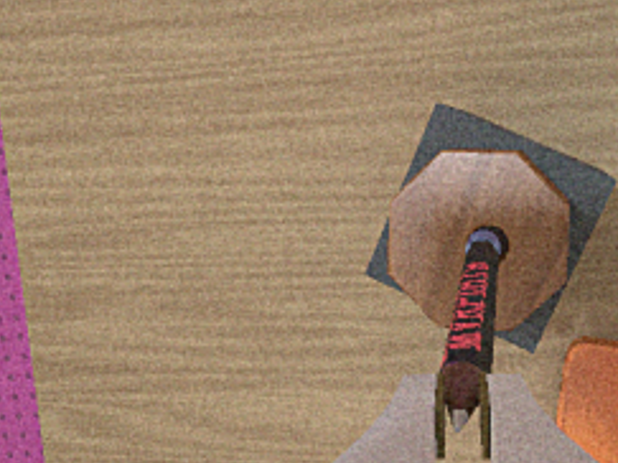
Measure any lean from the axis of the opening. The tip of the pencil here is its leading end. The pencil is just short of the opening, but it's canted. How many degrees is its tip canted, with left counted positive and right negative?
+3°
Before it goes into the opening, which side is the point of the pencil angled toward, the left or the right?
It's angled toward the left.
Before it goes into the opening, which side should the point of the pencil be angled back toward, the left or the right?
It should be angled back toward the right.
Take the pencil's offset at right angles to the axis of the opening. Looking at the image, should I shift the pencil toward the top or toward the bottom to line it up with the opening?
Shift it toward the bottom of the image.
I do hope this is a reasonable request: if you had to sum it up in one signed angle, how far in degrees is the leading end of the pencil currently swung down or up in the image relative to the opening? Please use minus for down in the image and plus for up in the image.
+6°
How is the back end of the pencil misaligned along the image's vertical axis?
Tilted down
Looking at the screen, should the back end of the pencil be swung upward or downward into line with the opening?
upward
